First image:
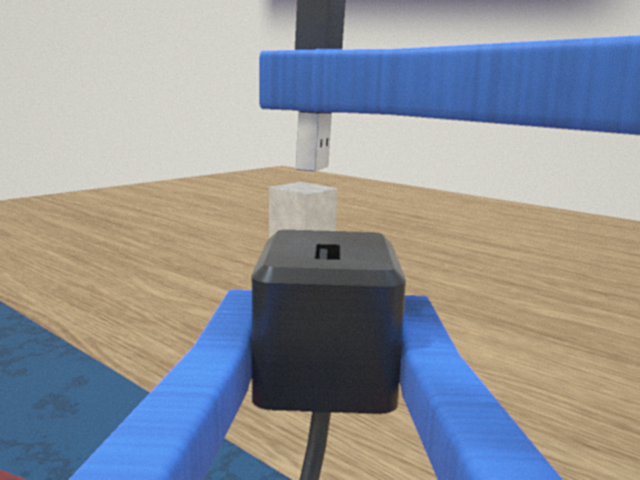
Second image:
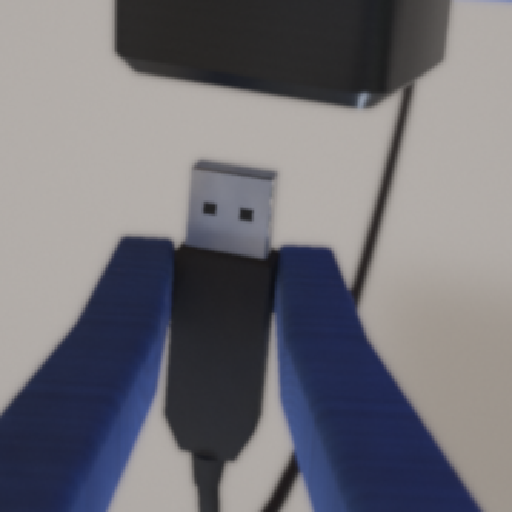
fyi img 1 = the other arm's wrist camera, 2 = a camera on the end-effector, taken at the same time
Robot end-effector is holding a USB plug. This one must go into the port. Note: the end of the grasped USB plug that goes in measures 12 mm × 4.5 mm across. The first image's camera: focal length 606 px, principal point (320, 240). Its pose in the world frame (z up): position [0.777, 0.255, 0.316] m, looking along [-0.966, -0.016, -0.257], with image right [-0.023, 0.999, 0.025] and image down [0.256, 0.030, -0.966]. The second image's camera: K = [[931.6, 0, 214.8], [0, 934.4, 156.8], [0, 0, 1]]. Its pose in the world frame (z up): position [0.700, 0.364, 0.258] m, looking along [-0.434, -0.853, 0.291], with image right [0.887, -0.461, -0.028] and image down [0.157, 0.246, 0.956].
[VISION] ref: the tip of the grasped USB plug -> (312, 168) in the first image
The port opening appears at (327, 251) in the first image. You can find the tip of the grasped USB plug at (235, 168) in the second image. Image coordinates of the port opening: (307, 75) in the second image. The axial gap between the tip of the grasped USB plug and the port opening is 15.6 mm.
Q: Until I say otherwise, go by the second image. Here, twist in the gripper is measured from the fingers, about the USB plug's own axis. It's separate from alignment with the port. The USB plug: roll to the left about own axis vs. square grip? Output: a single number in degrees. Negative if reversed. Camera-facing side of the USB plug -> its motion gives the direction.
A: 13
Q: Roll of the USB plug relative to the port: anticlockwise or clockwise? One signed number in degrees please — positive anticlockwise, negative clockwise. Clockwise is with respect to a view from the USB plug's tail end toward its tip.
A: -13
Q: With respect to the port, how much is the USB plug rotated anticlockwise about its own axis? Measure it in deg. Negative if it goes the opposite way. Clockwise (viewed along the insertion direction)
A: -13
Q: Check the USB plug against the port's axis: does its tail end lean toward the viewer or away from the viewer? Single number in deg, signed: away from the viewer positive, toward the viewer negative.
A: -1
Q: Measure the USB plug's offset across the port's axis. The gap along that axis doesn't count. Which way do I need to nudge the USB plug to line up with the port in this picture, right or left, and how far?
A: Right, 8.8 mm
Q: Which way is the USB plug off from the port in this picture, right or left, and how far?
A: Left, 8.8 mm
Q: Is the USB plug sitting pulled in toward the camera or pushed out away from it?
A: Pushed out away from the camera, 8.0 mm.
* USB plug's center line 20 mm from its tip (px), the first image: (318, 73)
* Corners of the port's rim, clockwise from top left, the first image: (316, 243), (340, 244), (340, 260), (314, 259)
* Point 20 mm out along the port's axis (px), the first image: (330, 153)
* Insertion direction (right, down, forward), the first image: [-0.03, 0.97, 0.24]
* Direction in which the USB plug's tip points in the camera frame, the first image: [-0.06, 0.97, 0.22]
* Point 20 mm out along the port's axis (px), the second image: (295, 223)
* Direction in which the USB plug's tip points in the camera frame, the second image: [0.08, -0.96, -0.28]
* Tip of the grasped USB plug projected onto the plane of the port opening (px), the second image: (241, 59)
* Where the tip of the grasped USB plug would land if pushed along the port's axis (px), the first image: (310, 238)
